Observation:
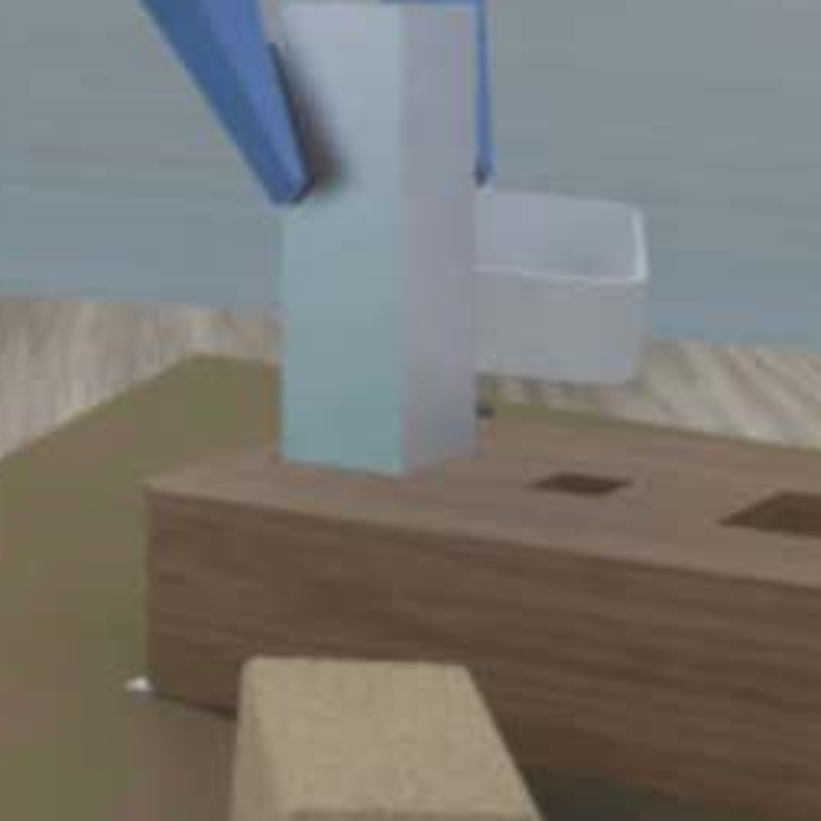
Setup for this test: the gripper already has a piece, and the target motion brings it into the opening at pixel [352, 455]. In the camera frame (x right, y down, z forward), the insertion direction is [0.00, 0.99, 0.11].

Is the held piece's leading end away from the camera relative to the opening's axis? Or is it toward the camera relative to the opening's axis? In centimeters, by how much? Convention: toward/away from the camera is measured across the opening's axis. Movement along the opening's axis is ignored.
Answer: Hard to tell from this view: probably between 9.50 cm toward and 8.10 cm toward. I'd look again from closer, or from another side.
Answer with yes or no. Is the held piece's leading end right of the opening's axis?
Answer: Yes
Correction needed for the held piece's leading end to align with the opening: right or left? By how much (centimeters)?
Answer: Left, 0.48 cm
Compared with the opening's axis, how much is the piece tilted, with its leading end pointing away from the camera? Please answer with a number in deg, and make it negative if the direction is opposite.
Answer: 0
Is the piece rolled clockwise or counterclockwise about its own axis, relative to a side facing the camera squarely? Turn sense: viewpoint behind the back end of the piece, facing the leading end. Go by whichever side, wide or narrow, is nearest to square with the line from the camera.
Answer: Clockwise
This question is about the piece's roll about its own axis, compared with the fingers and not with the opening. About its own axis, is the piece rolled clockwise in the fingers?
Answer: No
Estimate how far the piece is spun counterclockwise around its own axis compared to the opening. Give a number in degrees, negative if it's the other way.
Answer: 0
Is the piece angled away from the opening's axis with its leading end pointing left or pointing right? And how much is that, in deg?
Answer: 0°
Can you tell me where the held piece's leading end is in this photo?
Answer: [379, 455]
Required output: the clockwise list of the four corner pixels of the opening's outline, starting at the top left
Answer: [271, 458], [335, 439], [433, 451], [371, 471]
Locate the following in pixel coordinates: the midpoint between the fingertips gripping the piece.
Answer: [386, 191]
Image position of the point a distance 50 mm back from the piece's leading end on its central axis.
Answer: [379, 153]
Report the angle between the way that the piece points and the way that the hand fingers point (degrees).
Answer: 33°
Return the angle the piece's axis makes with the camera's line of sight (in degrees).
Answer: 78°
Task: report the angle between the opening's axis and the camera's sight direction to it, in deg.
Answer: 78°
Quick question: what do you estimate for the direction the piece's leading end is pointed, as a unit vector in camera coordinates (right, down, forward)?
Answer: [0.00, 0.99, 0.10]
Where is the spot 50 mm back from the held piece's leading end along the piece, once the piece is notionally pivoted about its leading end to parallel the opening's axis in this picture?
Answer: [380, 153]
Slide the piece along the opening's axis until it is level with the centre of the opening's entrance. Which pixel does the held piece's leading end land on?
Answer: [379, 566]
